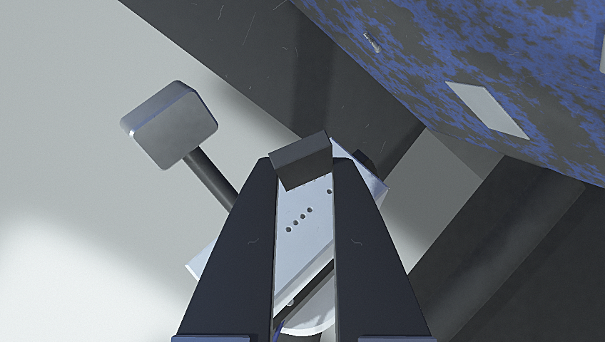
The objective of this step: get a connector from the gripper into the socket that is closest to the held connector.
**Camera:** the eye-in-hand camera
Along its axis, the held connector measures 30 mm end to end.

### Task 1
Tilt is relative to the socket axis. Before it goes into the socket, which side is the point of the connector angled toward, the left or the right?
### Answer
It's angled toward the right.

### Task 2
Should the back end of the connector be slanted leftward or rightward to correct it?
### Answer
It should be slanted rightward.

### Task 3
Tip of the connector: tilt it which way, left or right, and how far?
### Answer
4° to the left

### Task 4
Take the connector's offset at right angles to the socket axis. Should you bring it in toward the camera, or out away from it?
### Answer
In toward the camera

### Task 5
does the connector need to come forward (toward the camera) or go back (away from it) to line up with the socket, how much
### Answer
forward, 5.2 mm

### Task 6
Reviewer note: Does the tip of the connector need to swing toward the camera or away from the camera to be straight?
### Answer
The tip needs to swing 7° toward the camera.

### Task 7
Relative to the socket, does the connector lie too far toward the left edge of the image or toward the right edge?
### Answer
It lies too far toward the right edge.

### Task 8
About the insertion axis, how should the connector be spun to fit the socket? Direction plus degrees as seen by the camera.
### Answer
CCW 21°

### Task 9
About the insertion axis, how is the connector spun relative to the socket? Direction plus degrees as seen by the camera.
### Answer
CW 21°

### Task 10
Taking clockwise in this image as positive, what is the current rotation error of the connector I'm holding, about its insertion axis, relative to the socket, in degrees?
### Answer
+21°

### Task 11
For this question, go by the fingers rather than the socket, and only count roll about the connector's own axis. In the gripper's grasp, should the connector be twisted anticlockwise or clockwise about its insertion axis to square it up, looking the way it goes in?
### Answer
Clockwise

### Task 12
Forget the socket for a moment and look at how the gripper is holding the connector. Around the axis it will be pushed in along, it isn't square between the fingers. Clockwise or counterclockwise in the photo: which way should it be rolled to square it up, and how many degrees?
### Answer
clockwise, 24 degrees
